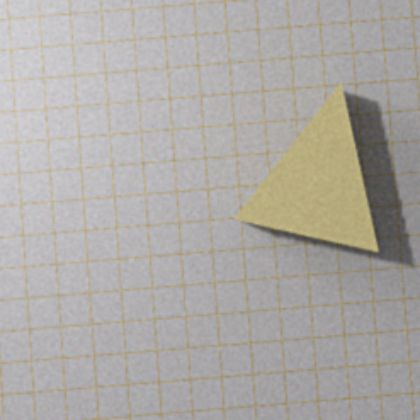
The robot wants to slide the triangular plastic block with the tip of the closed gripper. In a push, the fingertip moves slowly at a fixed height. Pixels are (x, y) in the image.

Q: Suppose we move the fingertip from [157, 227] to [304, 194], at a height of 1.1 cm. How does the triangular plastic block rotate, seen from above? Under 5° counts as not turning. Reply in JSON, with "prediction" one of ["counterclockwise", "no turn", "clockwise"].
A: {"prediction": "counterclockwise"}
